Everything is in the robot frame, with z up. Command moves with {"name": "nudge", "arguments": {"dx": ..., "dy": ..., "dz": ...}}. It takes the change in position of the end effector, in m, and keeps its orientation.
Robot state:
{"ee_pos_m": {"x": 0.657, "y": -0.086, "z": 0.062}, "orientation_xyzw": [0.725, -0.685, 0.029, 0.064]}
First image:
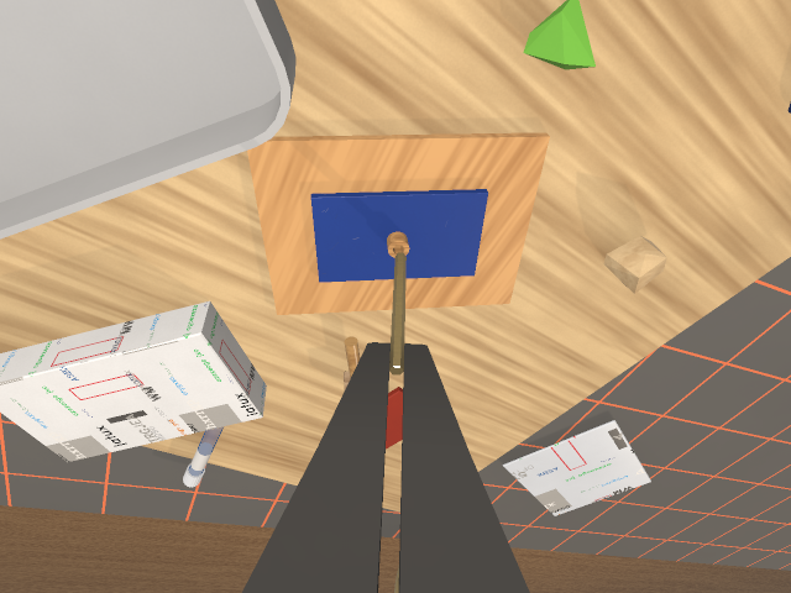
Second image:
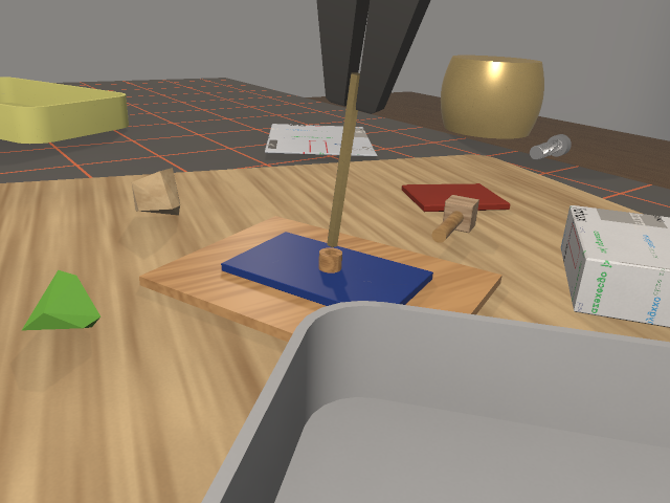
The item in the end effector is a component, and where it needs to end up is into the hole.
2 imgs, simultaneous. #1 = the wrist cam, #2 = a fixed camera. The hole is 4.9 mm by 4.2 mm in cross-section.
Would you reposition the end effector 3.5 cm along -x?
{"name": "nudge", "arguments": {"dx": -0.035, "dy": 0.000, "dz": 0.000}}
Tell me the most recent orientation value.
[0.725, -0.685, 0.029, 0.064]
